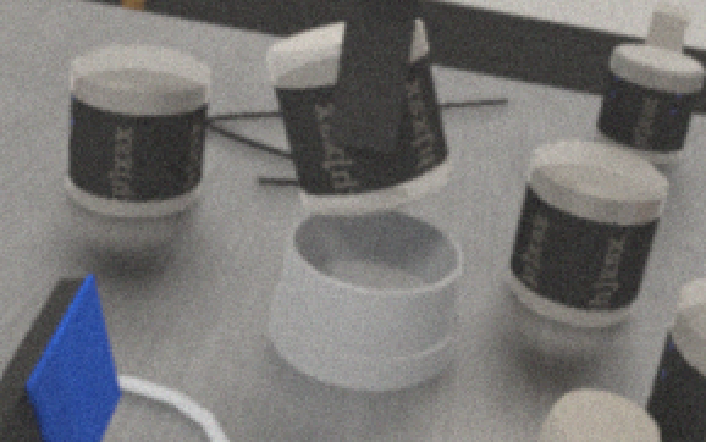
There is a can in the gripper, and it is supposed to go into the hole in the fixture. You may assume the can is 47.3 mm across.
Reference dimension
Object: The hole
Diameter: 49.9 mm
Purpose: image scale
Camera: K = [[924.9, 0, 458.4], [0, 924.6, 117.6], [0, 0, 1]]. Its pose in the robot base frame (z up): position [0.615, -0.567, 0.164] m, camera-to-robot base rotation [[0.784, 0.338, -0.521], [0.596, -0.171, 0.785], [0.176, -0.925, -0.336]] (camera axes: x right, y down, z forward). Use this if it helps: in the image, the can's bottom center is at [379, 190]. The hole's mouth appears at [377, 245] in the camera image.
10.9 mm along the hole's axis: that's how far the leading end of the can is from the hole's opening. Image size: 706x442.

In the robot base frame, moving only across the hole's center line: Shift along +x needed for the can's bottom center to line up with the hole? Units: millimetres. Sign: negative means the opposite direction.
11

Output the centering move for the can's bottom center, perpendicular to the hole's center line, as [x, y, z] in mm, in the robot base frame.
[11.0, -11.0, 0.0]

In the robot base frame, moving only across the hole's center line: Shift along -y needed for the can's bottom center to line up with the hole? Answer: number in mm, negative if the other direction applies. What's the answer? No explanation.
11

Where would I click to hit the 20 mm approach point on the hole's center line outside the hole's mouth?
[387, 185]

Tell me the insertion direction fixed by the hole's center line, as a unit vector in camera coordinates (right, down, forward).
[-0.18, 0.93, 0.34]

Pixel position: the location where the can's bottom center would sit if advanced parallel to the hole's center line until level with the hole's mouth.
[374, 221]

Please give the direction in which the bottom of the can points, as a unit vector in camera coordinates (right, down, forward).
[0.19, 0.95, 0.25]

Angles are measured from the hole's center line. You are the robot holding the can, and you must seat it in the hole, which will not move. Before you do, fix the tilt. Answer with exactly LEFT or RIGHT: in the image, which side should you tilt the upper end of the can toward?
RIGHT

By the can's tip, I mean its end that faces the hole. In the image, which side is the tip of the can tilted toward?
Right

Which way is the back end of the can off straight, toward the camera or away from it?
Away from the camera, by 5.6°.

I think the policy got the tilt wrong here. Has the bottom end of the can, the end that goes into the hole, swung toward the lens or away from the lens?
toward

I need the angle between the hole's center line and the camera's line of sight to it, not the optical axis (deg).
61.8°

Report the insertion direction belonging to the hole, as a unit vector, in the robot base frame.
[0.00, 0.00, -1.00]

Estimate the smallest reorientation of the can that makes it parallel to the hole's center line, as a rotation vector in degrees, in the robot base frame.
[-9, 20, 0]

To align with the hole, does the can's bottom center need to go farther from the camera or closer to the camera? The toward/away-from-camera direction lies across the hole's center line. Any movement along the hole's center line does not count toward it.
Closer

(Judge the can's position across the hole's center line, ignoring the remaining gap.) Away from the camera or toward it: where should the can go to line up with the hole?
Toward it

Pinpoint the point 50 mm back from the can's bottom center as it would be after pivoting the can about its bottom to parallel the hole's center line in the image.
[404, 37]
